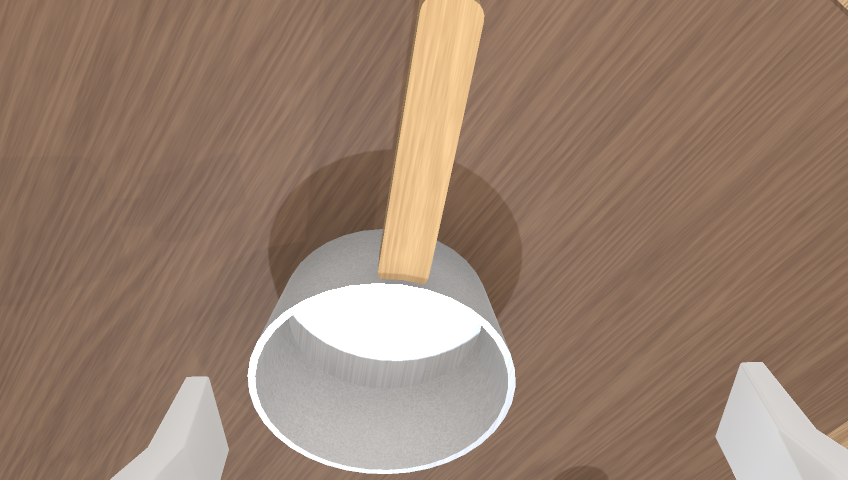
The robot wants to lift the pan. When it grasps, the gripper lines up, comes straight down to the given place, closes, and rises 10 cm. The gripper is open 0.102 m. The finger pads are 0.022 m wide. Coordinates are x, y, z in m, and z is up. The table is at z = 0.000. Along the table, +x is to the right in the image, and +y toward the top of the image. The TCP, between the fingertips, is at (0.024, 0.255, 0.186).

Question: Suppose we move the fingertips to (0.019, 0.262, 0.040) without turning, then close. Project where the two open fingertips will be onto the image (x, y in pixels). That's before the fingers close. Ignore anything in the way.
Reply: (295, 105) and (562, 98)

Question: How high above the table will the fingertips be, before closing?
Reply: 0.040 m

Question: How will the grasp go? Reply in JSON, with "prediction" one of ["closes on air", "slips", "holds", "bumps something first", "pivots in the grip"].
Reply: {"prediction": "pivots in the grip"}

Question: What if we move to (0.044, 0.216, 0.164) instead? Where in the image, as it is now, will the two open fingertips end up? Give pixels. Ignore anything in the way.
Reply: (340, 449) and (727, 439)

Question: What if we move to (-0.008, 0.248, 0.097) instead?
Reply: (189, 215) and (508, 207)
